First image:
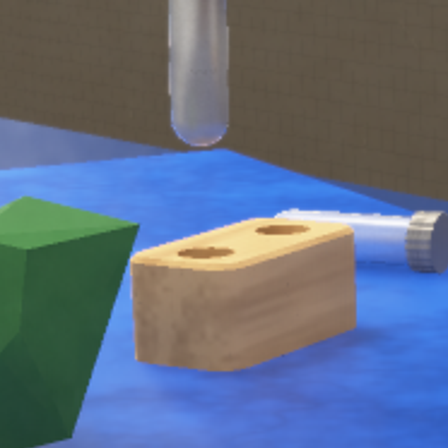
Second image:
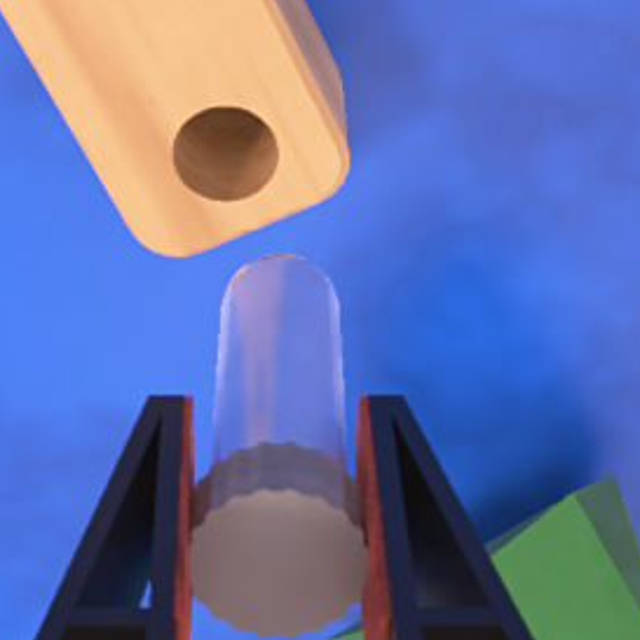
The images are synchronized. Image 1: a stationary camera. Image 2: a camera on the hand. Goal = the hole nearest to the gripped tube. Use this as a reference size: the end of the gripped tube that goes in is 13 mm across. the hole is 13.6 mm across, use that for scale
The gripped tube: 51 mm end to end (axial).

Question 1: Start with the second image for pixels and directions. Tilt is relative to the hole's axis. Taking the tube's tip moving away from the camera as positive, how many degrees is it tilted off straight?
2°

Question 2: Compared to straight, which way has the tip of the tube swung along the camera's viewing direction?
Away from the camera

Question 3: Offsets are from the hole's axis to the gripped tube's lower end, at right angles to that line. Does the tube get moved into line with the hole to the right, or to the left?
left

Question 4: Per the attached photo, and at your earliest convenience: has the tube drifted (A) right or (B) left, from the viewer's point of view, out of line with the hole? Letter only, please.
A

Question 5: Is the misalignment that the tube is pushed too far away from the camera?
Yes

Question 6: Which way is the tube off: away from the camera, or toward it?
away
